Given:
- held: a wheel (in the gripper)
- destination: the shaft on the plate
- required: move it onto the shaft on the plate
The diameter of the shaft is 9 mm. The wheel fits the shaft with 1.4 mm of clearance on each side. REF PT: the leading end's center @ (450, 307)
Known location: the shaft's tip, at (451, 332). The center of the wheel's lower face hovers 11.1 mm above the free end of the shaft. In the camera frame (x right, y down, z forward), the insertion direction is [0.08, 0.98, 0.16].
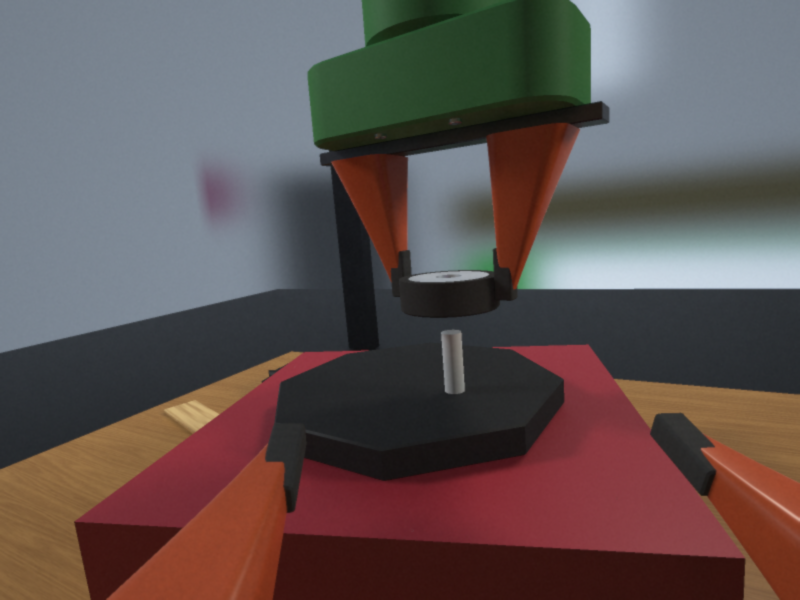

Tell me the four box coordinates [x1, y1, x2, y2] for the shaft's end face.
[441, 329, 461, 334]
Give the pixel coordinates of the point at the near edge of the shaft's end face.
(451, 334)
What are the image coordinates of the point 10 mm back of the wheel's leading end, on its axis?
(448, 285)
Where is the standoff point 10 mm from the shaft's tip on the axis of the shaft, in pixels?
(449, 310)
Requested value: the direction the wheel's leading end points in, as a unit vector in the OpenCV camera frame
[0.07, 0.98, 0.17]
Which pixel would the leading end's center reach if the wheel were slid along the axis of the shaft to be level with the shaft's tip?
(451, 331)
